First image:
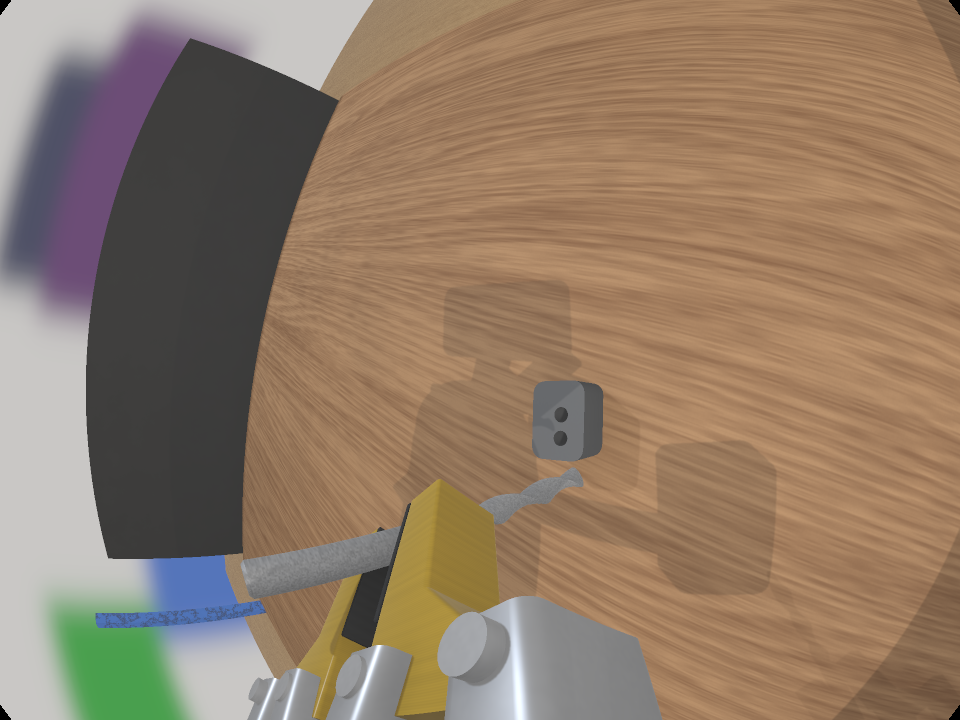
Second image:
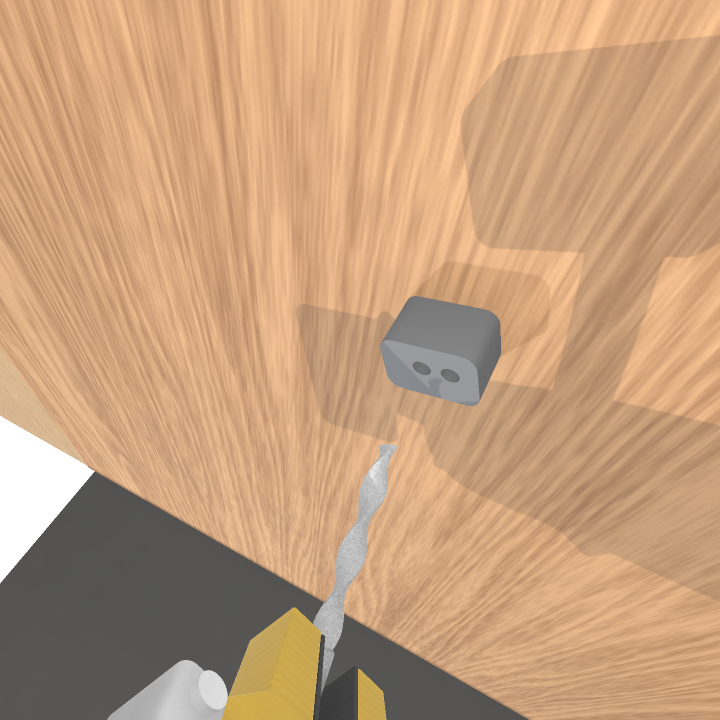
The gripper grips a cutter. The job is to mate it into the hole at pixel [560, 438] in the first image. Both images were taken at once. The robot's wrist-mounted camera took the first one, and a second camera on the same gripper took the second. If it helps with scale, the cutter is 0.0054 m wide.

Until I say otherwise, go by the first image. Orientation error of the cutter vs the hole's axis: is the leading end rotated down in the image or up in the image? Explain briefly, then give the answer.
Leading end at [577, 477]
50 mm back along its center line: [385, 547]
If it were straight, that would be at [410, 527]
The difference has a component of 24.1 px down in the image
At about 6.84 px/mm, that's 24.1 / 6.84 = 3.5 mm
Its back end leans asin(3.5 / 50) = 4° that way, so its leading end points up in the image
=> up

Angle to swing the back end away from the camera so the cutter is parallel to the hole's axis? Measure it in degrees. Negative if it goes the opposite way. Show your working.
If it were straight, the cutter would be seen about 27° from end-on
It's seen about 37° from end-on
Its back end leans 37 - 27 = 10° away from the camera, so its leading end points towards the camera
=> -10

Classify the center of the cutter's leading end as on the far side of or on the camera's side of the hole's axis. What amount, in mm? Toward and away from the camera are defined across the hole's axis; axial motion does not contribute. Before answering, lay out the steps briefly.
The first image: leading end at [577, 477], hole at [560, 438]
The second image: leading end at [388, 446], hole at [450, 375]
Let g be the gap along the axis, d the offset away from the first image's camera, and s the offset downward in the first image
s ≈ 12.2 mm
In the first image it looks -3.0 mm out along the axis: 0.47 g + 0.88 d - 0.08 s = -3.0
In the second image it looks 19.0 mm out along the axis: 0.82 g + 0.46 d - 0.34 s = 19.0
Solving: g = 42.1 mm, d = -24.8 mm
=> 24.8 mm to the camera's side
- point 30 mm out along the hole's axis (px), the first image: [514, 444]
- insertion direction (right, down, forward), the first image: [0.65, 0.12, 0.76]
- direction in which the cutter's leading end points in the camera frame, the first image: [0.74, 0.00, 0.67]
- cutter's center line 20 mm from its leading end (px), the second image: [356, 539]
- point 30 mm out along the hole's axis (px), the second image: [406, 461]
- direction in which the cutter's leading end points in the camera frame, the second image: [0.32, -0.82, 0.47]
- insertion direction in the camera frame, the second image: [0.45, -0.72, 0.53]
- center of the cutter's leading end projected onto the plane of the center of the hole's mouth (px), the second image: [461, 311]
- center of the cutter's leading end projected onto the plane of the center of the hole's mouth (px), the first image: [628, 457]
